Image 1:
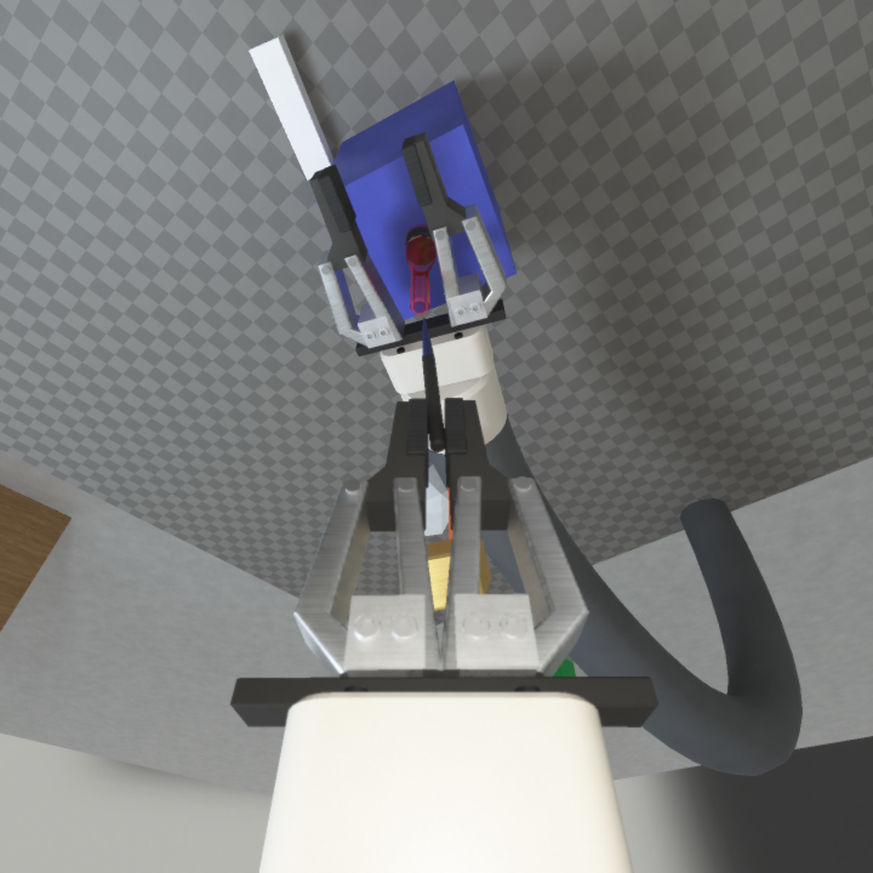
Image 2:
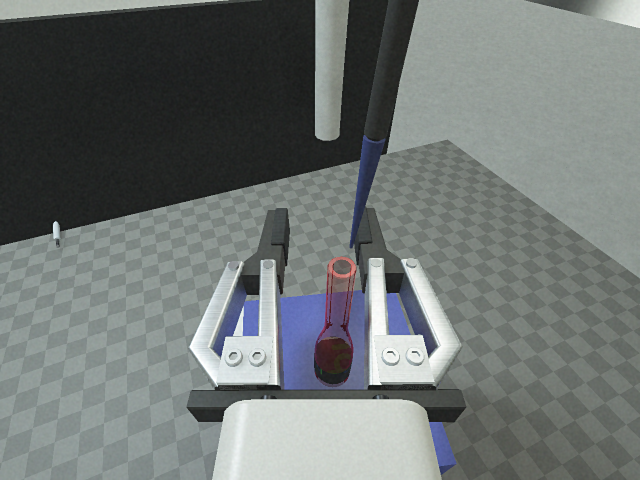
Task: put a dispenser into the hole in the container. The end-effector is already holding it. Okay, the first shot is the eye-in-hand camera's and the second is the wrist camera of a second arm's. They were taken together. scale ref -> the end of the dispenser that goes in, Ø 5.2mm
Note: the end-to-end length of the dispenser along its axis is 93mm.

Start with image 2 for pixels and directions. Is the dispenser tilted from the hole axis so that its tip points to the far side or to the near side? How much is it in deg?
Near side, 3.7°

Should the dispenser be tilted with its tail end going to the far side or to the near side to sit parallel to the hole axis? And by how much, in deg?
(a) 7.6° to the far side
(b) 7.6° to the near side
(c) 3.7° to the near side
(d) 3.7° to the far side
c

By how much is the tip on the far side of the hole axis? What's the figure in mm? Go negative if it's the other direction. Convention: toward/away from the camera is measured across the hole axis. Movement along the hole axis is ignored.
-0.5

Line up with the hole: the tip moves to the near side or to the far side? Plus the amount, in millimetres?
Far side, 0.5 mm

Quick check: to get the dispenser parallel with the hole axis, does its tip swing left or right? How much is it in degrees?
Right, 3.8°

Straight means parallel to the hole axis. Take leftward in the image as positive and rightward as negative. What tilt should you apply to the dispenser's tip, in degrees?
-3.8°
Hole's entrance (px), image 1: (419, 307)
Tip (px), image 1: (424, 318)
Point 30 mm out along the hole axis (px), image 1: (418, 341)
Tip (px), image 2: (351, 247)
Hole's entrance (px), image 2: (342, 266)
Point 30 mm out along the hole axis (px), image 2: (349, 195)
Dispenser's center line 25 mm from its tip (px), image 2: (365, 177)
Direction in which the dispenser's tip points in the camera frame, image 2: [-0.07, 0.74, 0.66]
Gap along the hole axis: 10.4 mm
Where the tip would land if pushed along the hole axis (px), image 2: (348, 268)
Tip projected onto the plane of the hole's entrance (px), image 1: (424, 307)
